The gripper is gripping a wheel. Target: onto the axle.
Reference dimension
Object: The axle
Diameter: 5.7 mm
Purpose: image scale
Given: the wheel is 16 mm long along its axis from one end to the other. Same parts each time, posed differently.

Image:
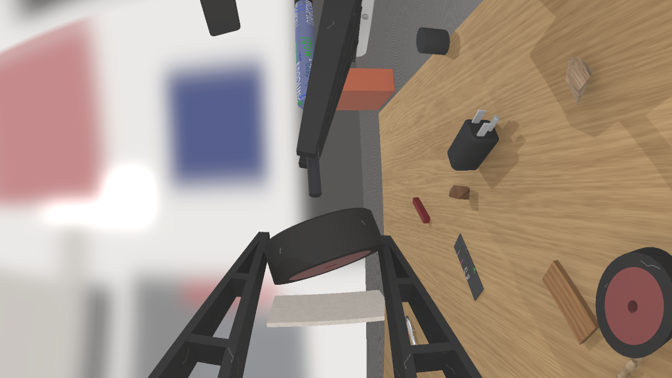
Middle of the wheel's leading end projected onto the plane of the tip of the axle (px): (315, 198)

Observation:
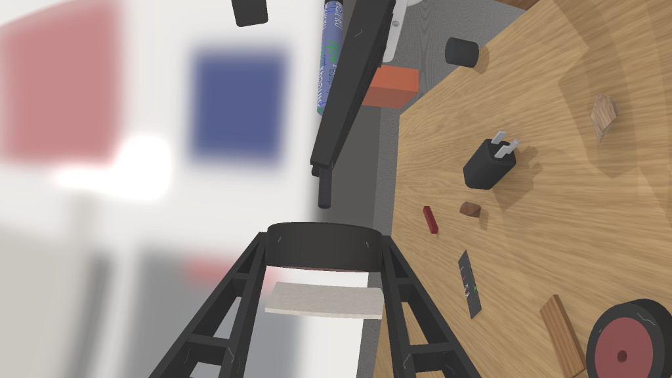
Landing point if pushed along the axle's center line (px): (325, 208)

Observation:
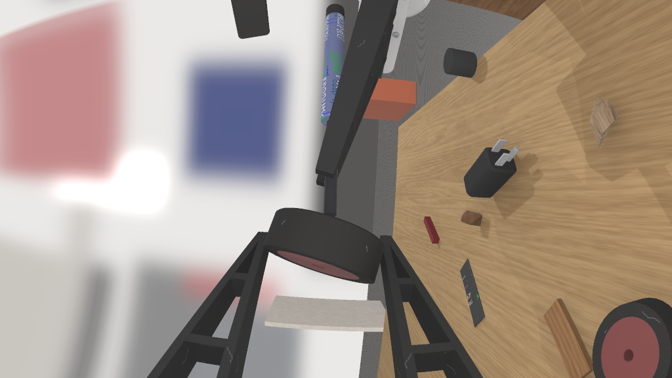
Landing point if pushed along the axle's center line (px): (330, 215)

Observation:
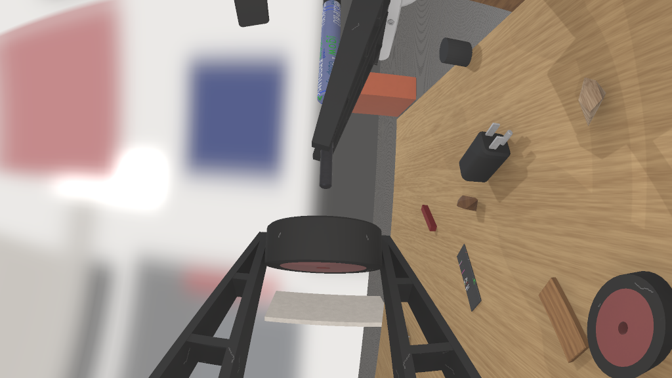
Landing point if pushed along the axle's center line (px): (325, 186)

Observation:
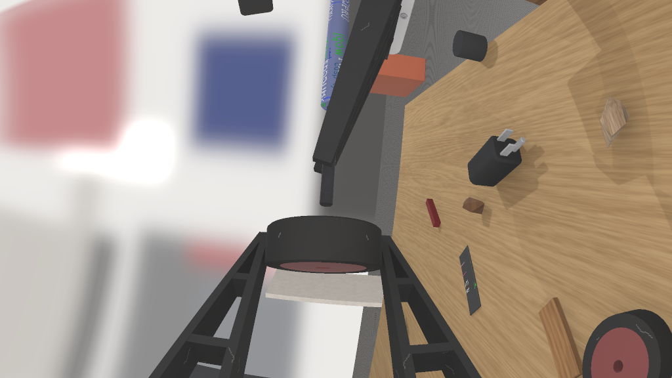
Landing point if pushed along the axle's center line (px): (325, 207)

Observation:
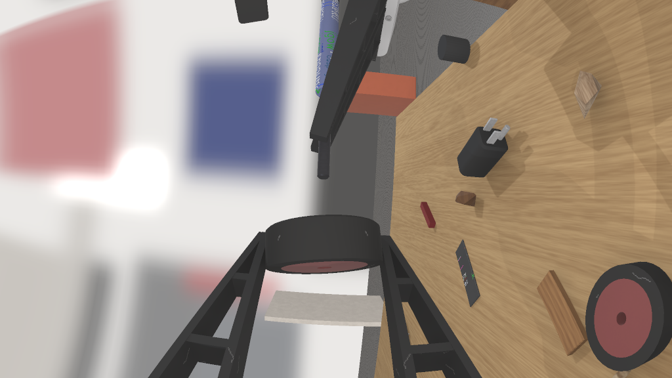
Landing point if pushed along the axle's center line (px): (324, 176)

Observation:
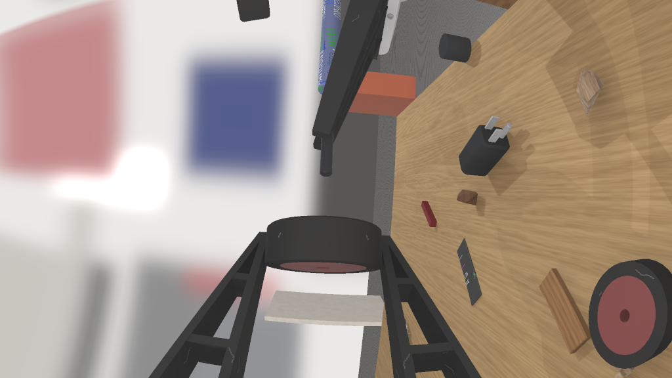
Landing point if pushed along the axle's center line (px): (326, 174)

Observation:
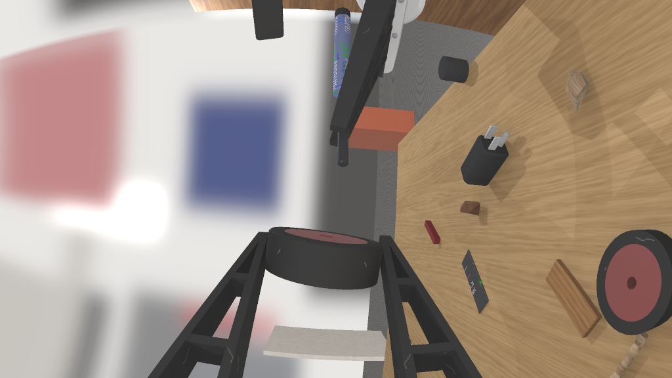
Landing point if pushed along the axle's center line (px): (328, 158)
